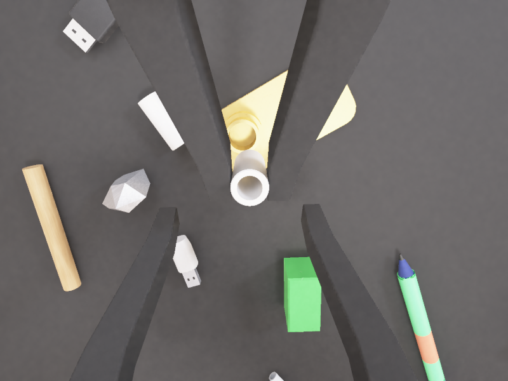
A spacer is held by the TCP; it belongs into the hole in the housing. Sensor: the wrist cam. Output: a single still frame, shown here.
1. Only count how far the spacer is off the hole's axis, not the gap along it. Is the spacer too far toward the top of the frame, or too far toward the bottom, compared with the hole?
Too far toward the bottom
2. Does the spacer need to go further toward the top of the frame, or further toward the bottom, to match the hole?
Further toward the top
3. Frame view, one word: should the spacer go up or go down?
up
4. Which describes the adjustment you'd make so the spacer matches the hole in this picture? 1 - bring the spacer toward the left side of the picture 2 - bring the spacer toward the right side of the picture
1
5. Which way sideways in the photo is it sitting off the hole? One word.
right
